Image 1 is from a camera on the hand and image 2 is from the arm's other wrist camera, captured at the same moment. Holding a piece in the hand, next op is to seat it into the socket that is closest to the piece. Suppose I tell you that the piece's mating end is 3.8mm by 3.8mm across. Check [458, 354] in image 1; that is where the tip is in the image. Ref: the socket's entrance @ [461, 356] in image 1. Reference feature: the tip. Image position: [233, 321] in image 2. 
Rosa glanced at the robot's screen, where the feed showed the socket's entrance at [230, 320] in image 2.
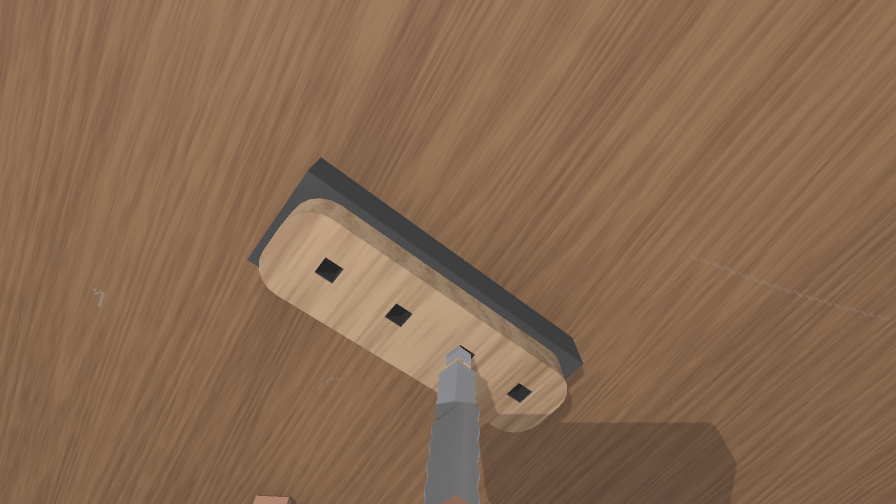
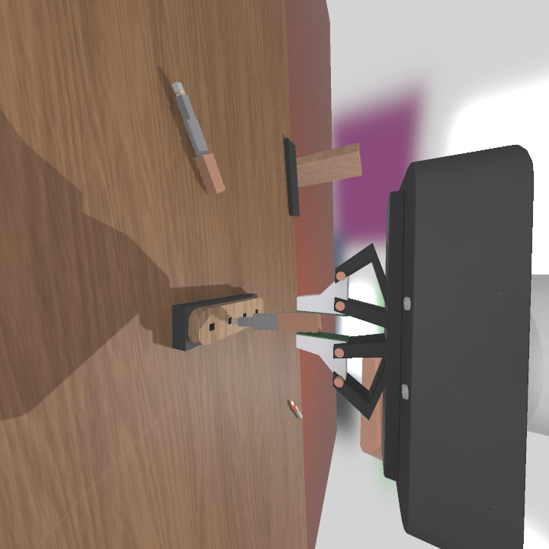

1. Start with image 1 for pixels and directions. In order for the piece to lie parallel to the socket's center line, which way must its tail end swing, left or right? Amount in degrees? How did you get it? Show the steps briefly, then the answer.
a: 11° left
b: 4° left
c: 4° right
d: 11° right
Tip at [458, 354]
30 mm back along its center line: [451, 481]
If it were straight, that would be at [464, 471]
The difference has a component of 13.4 px left
At about 6.17 px/mm, that's 13.4 / 6.17 = 2.2 mm
Its tail end leans asin(2.2 / 30) = 4° that way, so its tip points right
So: c
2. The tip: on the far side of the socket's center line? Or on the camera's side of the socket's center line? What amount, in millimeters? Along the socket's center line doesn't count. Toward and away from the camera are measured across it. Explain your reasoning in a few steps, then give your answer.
Image 1: tip at [458, 354], socket at [461, 356]
Image 2: tip at [233, 321], socket at [230, 320]
Let g be the gap along the axis, d the offset away from image 1's camera, and s the offset to the right in image 1
s ≈ -0.6 mm
In image 1 it looks -0.4 mm out along the axis: 0.62 g + 0.79 d = -0.4
In image 2 it looks 2.0 mm out along the axis: 0.79 g - 0.52 d - 0.32 s = 2.0
Solving: g = 1.3 mm, d = -1.5 mm
So: 1.5 mm to the camera's side
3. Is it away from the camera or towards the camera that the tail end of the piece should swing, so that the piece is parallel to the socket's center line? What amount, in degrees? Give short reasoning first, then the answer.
If it were straight, the piece would be seen about 38° from end-on
It's seen about 43° from end-on
Its tail end leans 43 - 38 = 5° away from the camera, so its tip points towards the camera
So: 5° towards
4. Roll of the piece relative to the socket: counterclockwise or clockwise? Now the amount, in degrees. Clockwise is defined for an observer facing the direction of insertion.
4° clockwise
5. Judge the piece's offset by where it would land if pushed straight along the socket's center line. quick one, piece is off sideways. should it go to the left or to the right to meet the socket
to the right
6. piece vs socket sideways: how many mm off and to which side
0.6 mm, left
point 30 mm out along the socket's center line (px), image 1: [468, 471]
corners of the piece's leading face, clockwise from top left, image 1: [446, 354], [458, 344], [471, 354], [459, 363]
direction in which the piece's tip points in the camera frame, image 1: [0.06, -0.50, 0.86]
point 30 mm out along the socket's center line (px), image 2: [268, 325]
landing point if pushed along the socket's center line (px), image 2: [231, 321]
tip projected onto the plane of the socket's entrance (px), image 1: [458, 350]
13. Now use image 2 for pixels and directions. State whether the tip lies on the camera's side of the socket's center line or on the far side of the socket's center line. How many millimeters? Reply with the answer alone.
1.7 mm to the far side
